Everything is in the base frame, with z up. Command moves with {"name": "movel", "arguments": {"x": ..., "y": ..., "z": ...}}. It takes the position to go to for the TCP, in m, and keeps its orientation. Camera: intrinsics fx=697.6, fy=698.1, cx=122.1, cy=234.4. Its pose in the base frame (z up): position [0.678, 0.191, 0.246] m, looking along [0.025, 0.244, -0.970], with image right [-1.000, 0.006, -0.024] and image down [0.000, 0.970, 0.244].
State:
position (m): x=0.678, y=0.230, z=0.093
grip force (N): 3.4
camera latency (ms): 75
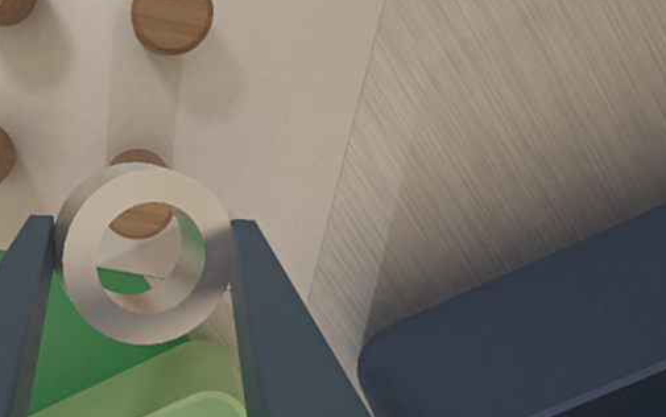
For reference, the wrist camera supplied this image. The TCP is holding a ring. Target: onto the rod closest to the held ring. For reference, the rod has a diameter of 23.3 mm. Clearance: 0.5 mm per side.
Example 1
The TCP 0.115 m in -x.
{"name": "movel", "arguments": {"x": 0.563, "y": 0.230, "z": 0.093}}
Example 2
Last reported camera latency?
75 ms
